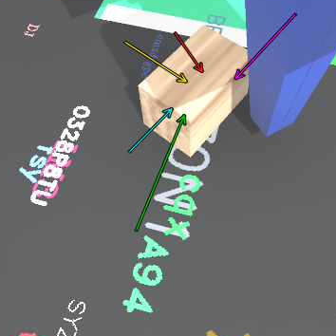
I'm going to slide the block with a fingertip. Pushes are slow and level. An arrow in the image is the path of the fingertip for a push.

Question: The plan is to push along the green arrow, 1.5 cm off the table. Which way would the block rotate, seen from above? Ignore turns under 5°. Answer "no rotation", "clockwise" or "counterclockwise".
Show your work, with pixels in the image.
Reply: The push goes from [136, 230] to [184, 115].
In the image, it goes mostly up.
The center of mass is at [197, 89].
The push's line passes through the center of mass.
Pushing up, through the center of mass, slides it with almost no turn.
Answer: no rotation
